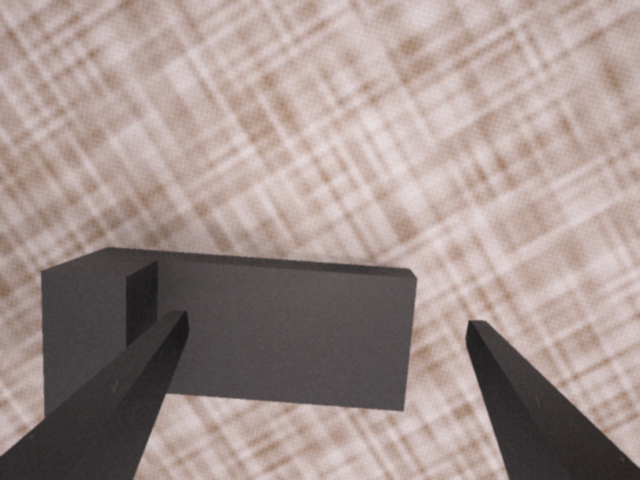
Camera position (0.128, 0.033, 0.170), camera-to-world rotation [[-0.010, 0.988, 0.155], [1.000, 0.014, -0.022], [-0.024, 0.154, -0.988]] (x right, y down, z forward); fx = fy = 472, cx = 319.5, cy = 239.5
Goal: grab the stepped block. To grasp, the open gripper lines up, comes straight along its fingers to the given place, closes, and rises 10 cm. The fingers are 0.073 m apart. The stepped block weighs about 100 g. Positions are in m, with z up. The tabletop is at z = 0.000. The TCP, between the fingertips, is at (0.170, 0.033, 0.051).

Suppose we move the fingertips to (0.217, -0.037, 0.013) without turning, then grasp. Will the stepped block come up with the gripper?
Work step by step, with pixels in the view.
Open fingertips: (34, 409) and (234, 417)
Their height above the table: 0.013 m
Way in: clear.
Between the pads: nothing. They close 0.005 m to the side of it.
Answer: No.

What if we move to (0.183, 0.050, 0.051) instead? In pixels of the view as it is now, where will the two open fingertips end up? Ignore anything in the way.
(254, 370) and (530, 379)

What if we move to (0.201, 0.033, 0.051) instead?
(192, 431) and (459, 441)

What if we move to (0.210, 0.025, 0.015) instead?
(199, 396) and (407, 404)

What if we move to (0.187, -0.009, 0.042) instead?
(56, 364) and (307, 373)

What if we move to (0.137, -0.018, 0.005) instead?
(81, 186) and (288, 192)

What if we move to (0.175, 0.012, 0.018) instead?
(155, 303) and (373, 310)

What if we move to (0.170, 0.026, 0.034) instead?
(183, 302) and (429, 310)

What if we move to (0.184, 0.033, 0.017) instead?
(219, 329) and (435, 336)
